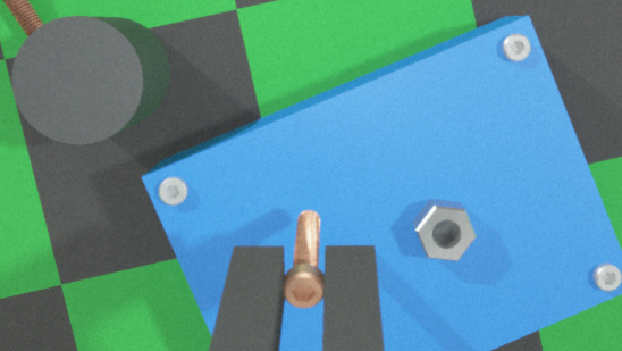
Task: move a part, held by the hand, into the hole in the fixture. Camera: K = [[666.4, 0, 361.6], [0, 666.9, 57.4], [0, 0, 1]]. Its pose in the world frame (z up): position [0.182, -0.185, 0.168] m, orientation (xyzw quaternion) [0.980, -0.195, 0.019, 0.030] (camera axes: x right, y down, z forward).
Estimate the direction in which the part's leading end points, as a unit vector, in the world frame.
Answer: [0.12, 0.26, -0.96]
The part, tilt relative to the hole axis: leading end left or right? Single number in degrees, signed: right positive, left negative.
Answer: +4
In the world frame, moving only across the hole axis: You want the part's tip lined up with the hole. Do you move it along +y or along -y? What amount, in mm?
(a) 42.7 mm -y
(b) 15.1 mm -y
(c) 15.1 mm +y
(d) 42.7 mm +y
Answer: b
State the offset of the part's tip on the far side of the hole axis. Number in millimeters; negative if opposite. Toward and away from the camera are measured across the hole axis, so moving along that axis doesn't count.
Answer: -10.7
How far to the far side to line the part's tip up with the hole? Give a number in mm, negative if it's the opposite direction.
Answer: +10.7
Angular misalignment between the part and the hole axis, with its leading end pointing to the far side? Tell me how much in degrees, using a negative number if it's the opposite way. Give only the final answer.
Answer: -16
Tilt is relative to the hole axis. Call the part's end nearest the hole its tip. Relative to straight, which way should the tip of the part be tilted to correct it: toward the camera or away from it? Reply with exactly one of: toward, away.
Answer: away
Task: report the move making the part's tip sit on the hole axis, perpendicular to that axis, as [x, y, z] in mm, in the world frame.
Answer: [26.2, -15.1, 0.0]
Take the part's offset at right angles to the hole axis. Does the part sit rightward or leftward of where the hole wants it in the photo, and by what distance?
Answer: Leftward, 28.3 mm
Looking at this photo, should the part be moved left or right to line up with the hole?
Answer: It should be moved right.
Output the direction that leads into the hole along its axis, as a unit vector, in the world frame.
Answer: [0.00, 0.00, -1.00]
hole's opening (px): (446, 234)
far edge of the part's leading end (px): (311, 229)
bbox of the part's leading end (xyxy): [297, 209, 320, 229]
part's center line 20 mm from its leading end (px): (304, 279)
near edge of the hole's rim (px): (443, 220)
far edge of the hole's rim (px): (449, 248)
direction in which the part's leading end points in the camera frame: [-0.04, -0.33, 0.94]
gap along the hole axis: 0.8 mm
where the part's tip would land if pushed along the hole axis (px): (309, 218)
